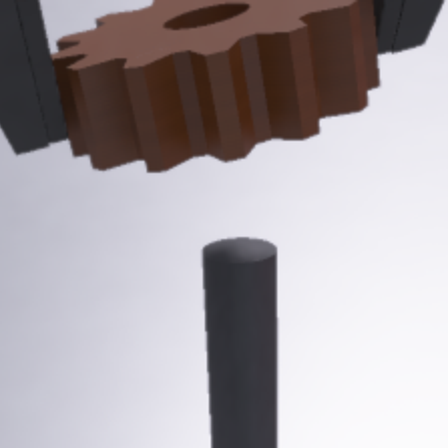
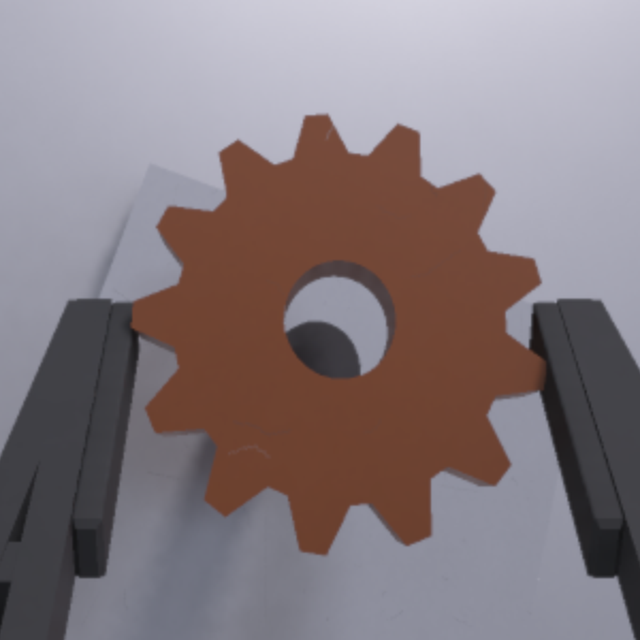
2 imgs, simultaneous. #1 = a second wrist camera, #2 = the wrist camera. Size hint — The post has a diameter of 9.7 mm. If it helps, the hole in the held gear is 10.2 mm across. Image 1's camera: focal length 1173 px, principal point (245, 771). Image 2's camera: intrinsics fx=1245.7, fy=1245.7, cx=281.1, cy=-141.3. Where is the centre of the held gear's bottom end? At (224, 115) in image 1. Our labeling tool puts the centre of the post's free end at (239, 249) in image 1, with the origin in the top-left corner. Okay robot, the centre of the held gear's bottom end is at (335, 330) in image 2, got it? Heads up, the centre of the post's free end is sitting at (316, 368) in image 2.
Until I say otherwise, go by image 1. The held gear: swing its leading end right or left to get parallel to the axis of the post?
Left

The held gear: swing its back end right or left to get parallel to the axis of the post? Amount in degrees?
Right, 9 degrees

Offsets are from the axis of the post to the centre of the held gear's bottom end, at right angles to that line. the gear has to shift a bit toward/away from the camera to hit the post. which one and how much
toward, 2.3 mm

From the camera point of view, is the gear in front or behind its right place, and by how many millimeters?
Behind, 2.3 mm
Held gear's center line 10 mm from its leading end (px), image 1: (207, 20)
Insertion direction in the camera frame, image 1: [0.03, 0.74, 0.67]
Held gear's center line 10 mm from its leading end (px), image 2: (339, 319)
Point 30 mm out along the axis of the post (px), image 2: (380, 345)
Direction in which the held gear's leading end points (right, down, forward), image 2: [0.00, 0.45, 0.90]
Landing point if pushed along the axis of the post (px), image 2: (308, 343)
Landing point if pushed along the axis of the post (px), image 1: (228, 244)

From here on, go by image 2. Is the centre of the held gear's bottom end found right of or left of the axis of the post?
Left
